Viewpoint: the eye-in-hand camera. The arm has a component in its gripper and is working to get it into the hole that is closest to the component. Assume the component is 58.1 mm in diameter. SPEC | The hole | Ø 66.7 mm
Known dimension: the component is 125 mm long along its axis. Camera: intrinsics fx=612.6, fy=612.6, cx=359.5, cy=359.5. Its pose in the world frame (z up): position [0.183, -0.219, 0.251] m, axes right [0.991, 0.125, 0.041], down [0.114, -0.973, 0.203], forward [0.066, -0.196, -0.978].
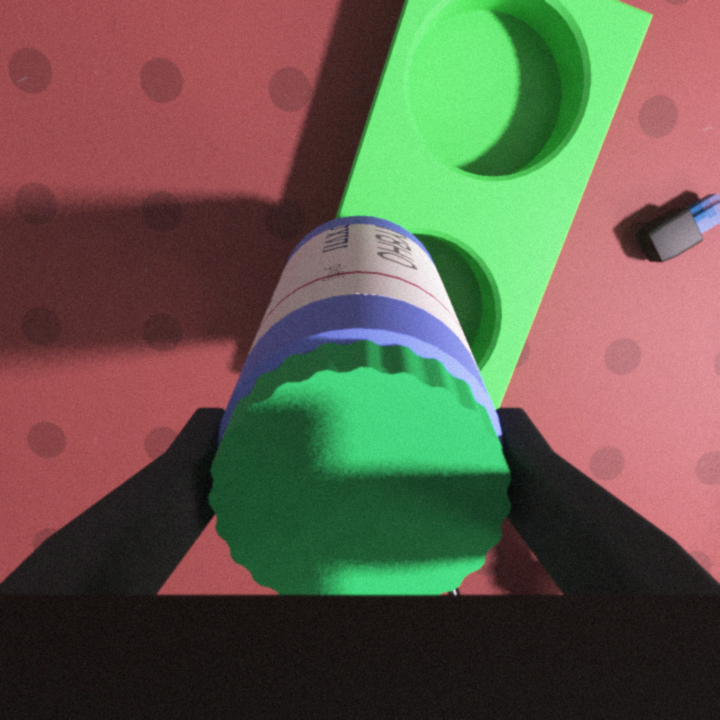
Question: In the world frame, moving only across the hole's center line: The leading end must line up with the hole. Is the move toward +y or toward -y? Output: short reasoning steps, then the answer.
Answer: Move to the right ≈ 22.5 mm, along [0.99, 0.13, 0.00]
Move toward the bottom of the picture ≈ 11.5 mm, along [0.13, -0.99, 0.00]
y: 22.5 × 0.13 + 11.5 × -0.99 = -8.5 mm
So: -y
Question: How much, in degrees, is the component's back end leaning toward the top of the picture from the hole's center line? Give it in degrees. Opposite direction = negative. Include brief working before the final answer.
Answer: Leading end at (360, 293)
50 mm back along its center line: (360, 345)
If it were straight, that would be at (367, 310)
The difference has a component of 36.1 px toward the bottom of the picture
At about 3.39 px/mm, that's 36.1 / 3.39 = 10.6 mm
Its back end leans asin(10.6 / 50) = 12° that way, so its leading end points toward the top of the picture
So: -12
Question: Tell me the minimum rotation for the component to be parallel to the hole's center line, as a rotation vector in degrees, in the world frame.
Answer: [-13, 1, 0]
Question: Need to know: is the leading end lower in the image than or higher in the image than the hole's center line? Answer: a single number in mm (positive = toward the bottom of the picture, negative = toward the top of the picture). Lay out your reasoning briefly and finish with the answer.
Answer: Leading end at (360, 293), hole at (414, 318)
Gap along the axis ≈ 15.6 mm
Pushed straight in, it lands at (358, 289)
Its miss has a component of 28.9 px toward the top of the picture
Scale that way ≈ 2.51 px/mm
Offset = 28.9 / 2.51 = 11.5 mm
So: -11.5
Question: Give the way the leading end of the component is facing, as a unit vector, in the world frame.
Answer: [0.01, 0.22, -0.98]
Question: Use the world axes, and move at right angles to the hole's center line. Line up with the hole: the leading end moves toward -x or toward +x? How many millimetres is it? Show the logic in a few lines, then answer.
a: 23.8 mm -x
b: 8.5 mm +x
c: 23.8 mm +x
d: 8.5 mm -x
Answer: Move to the right ≈ 22.5 mm, along [0.99, 0.13, 0.00]
Move toward the bottom of the picture ≈ 11.5 mm, along [0.13, -0.99, 0.00]
x: 22.5 × 0.99 + 11.5 × 0.13 = 23.8 mm
So: c
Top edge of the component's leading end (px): (360, 220)
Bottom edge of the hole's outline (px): (413, 398)
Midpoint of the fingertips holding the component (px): (359, 440)
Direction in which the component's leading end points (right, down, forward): [0.00, -0.41, 0.91]
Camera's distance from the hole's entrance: 24.6 cm
